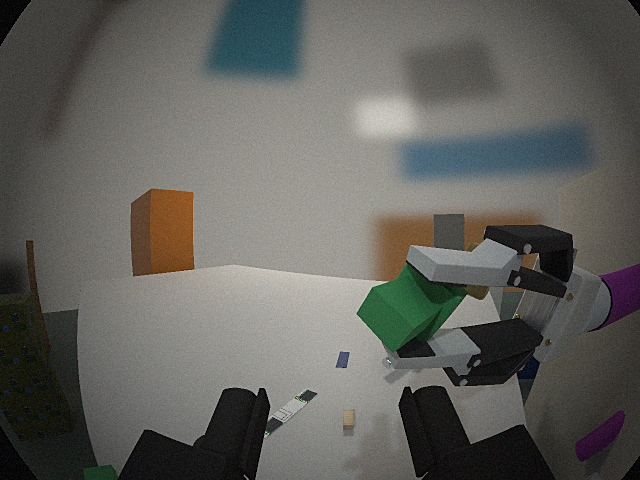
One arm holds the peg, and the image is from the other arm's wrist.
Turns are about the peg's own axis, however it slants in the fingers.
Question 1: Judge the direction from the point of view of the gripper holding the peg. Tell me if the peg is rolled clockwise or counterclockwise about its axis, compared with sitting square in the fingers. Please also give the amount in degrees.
counterclockwise, 16°
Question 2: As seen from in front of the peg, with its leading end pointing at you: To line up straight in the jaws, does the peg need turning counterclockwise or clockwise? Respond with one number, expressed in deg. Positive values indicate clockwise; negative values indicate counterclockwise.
-16
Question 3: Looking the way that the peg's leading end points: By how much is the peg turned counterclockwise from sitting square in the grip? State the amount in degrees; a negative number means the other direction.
+16
